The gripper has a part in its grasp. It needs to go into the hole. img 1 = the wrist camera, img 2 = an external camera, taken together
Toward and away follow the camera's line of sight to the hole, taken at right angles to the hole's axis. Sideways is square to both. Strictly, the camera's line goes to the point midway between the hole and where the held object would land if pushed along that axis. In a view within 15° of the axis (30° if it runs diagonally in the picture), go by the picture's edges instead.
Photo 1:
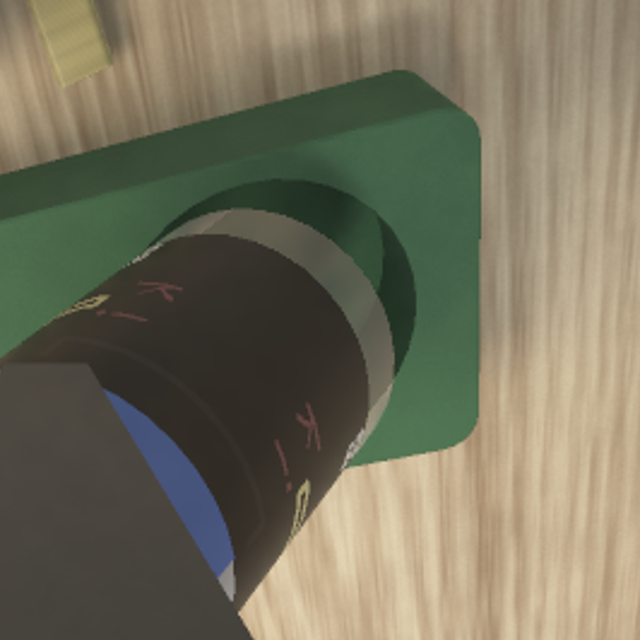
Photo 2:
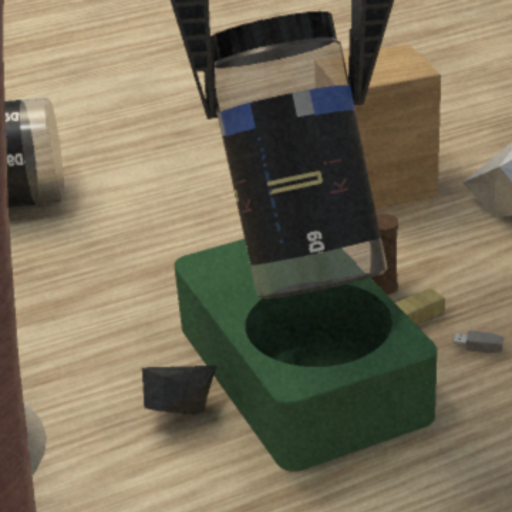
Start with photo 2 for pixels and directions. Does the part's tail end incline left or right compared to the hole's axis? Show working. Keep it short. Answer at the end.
Leading end at (323,285)
50 mm back along its center line: (301,183)
If it were straight, that would be at (319,195)
The difference has a component of 18.1 px left
At about 2.11 px/mm, that's 18.1 / 2.11 = 8.6 mm
Its tail end leans asin(8.6 / 50) = 10° that way, so its leading end points right
Answer: Left
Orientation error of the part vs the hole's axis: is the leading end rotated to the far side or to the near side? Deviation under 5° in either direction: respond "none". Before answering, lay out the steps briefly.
If it were straight, the part would be seen about 56° from end-on
It's seen about 86° from end-on
Its tail end leans 86 - 56 = 30° to the far side, so its leading end points to the near side
Answer: Near side
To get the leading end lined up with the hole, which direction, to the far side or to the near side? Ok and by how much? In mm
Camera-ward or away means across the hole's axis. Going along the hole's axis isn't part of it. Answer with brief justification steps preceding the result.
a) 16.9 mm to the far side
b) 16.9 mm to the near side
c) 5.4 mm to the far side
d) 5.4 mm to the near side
Photo 2: leading end at (323,285), hole at (318,322)
Photo 1: leading end at (255,349), hole at (263,332)
Let g be the gap along the axis, d the offset away from photo 2's camera, and s the offset to the right in photo 2
s ≈ 2.8 mm
In photo 2 it looks 18.0 mm out along the axis: 0.82 g + 0.58 d = 18.0
In photo 1 it looks -2.9 mm across the axis (right is positive): -0.83 d + 0.56 s = -2.9
Solving: g = 18.1 mm, d = 5.4 mm
Answer: d
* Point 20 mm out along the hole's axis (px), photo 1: (274,368)
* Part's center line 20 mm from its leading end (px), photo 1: (216,388)
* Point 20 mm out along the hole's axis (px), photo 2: (317,288)
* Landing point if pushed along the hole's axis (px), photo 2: (324,315)
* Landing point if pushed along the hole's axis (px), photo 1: (245,317)
